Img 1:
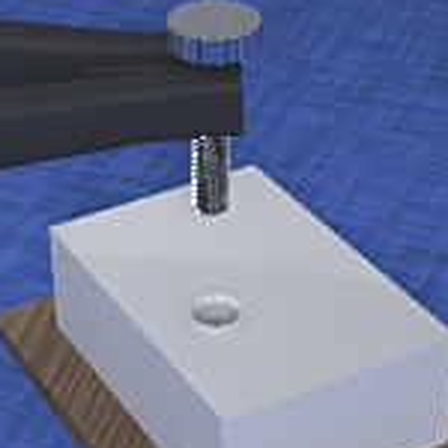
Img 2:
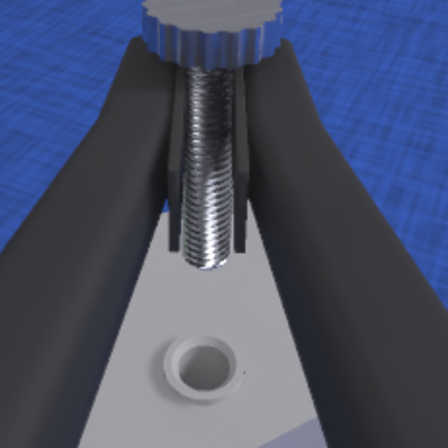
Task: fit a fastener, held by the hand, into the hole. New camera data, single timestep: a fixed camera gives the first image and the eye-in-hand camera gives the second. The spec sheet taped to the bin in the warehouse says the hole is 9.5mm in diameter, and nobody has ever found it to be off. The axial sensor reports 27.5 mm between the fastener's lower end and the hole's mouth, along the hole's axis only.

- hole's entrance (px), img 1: (216, 310)
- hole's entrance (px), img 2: (203, 363)
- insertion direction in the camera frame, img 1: [0.09, 0.82, 0.57]

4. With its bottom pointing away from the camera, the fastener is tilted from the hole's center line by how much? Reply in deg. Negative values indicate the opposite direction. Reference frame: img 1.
0
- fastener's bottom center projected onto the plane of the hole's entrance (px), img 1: (210, 309)
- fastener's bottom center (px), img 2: (205, 253)
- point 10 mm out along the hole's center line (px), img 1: (216, 273)
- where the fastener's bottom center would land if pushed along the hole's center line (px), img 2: (203, 369)
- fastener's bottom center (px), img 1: (209, 207)
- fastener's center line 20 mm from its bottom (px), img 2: (208, 151)
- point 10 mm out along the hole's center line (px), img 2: (204, 323)
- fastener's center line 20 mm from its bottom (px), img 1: (211, 126)

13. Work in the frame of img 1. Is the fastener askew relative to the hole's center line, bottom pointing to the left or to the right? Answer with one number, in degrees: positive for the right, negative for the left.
-1

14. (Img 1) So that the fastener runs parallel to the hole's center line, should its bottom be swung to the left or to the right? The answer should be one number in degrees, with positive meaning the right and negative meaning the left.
1
